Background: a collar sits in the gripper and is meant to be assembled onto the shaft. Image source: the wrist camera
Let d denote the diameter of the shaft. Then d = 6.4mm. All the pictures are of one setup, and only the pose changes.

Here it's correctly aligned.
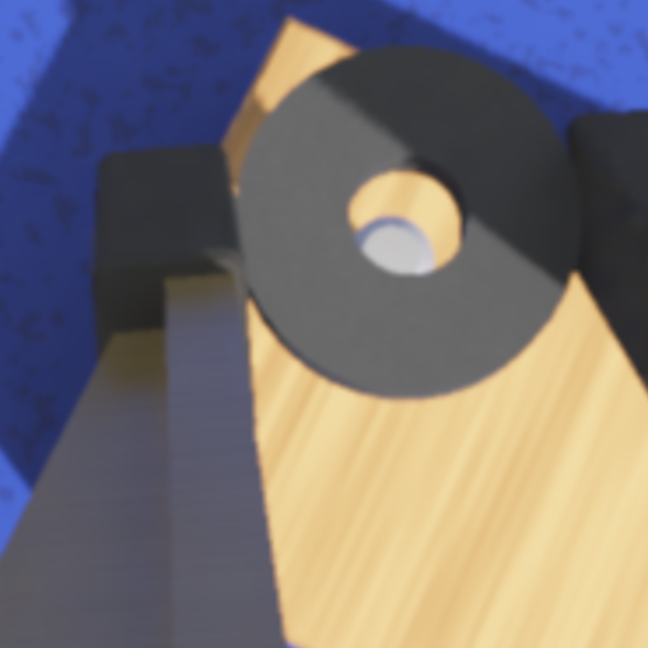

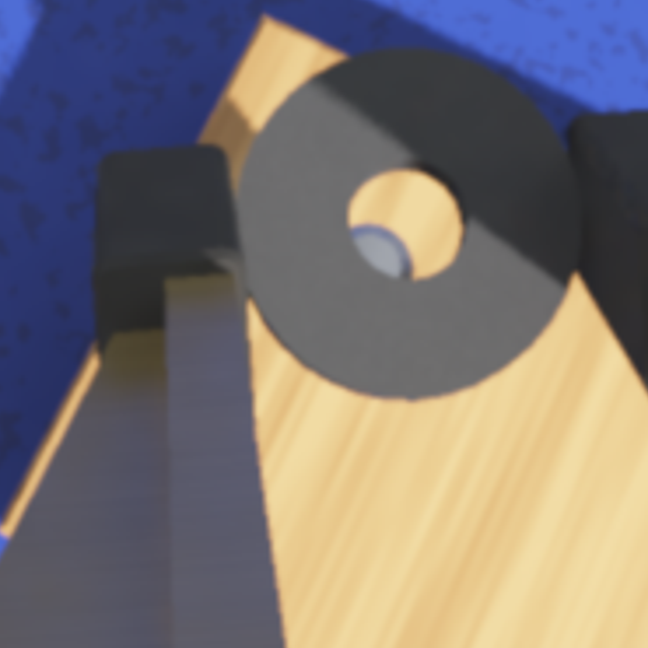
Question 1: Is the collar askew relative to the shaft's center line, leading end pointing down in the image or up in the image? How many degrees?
up, 3.2 deg
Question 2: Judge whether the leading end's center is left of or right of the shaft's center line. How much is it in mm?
right, 2.3 mm
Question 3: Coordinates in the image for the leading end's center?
(403, 228)
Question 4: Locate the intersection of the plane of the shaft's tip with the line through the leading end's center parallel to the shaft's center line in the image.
(401, 231)

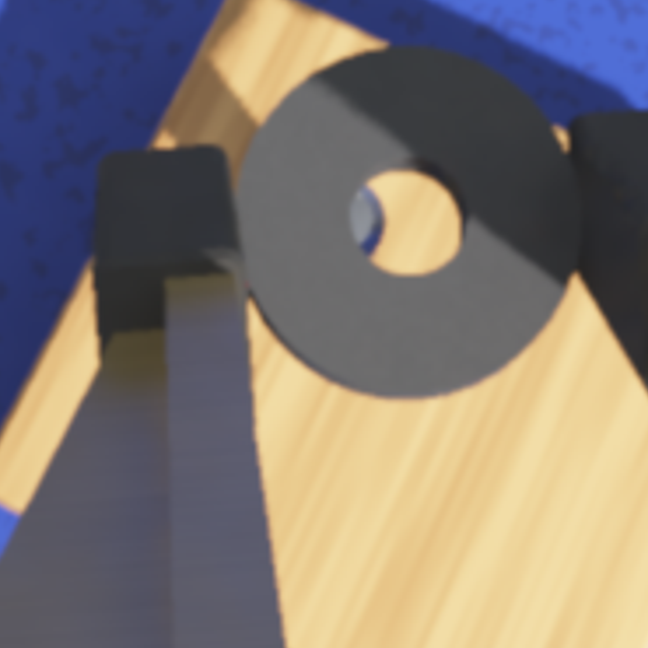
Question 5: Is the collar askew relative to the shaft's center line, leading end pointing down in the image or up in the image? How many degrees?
up, 0.1 deg
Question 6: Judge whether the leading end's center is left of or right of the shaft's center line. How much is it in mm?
right, 4.2 mm
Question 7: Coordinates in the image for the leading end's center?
(402, 229)
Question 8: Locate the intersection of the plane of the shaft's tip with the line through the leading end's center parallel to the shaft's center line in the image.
(402, 229)

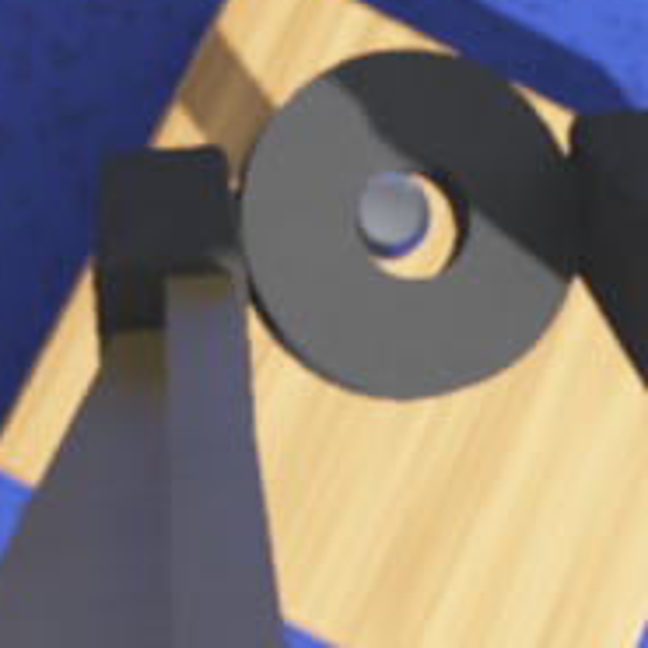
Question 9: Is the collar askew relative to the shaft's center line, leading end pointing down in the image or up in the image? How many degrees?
down, 1.0 deg
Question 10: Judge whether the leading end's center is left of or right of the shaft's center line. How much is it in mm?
right, 0.2 mm
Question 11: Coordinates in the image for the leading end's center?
(397, 229)
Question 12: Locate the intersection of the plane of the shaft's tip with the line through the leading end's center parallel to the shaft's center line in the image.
(392, 232)

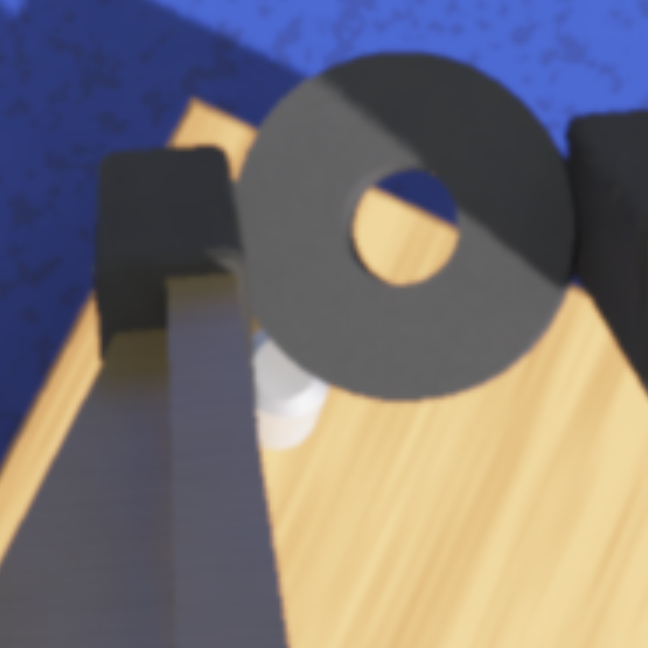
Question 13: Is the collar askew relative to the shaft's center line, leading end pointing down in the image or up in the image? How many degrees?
up, 6.9 deg
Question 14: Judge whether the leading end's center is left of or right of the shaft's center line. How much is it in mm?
right, 8.6 mm
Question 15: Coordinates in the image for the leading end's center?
(411, 227)
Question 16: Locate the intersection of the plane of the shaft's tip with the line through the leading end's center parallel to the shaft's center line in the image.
(408, 235)

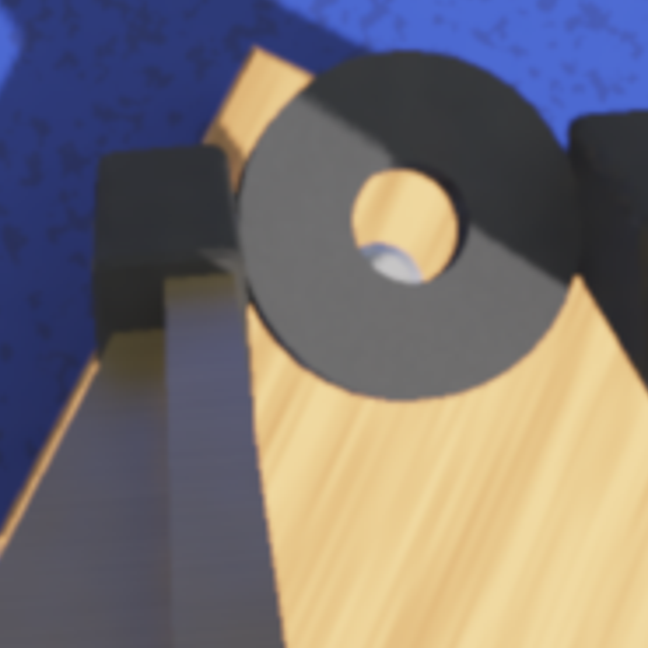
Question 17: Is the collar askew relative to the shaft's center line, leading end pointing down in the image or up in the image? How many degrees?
up, 7.0 deg
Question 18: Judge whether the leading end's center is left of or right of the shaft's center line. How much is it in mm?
left, 0.1 mm
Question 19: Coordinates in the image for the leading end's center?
(399, 228)
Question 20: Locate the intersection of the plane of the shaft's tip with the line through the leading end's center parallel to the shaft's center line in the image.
(379, 255)

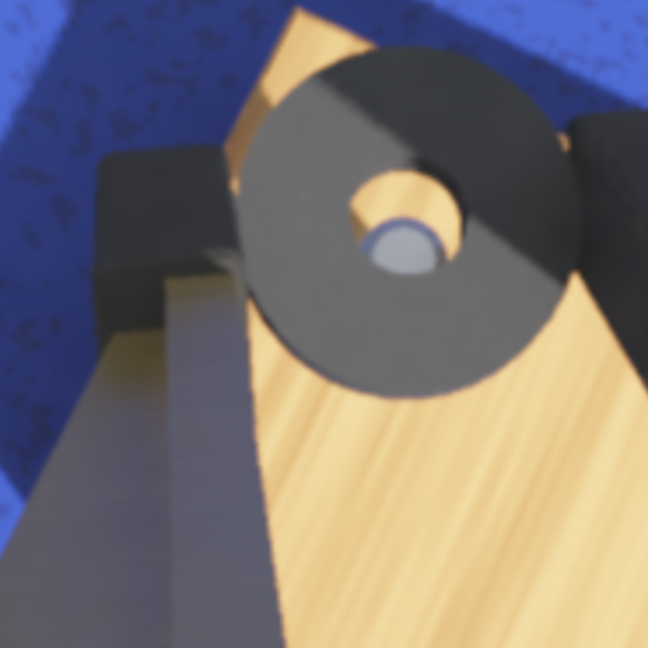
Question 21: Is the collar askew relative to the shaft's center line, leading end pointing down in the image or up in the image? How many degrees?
0.0 deg
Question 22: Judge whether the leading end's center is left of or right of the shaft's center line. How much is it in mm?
left, 0.1 mm
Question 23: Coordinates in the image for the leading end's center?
(402, 229)
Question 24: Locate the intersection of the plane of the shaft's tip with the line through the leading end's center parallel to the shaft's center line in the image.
(402, 229)

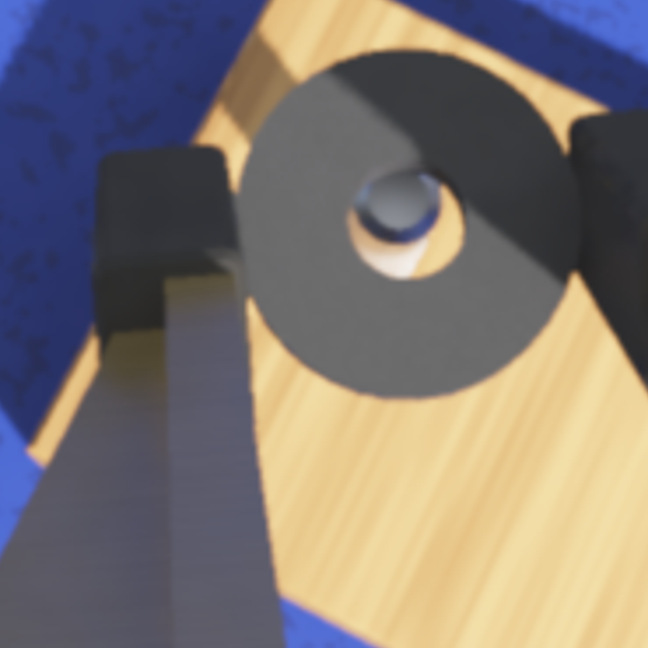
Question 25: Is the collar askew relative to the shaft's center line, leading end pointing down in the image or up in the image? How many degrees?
up, 1.5 deg
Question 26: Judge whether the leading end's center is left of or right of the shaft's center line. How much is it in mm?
right, 0.2 mm
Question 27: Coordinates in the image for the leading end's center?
(404, 228)
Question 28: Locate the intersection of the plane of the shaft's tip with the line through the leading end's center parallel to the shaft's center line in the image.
(402, 233)
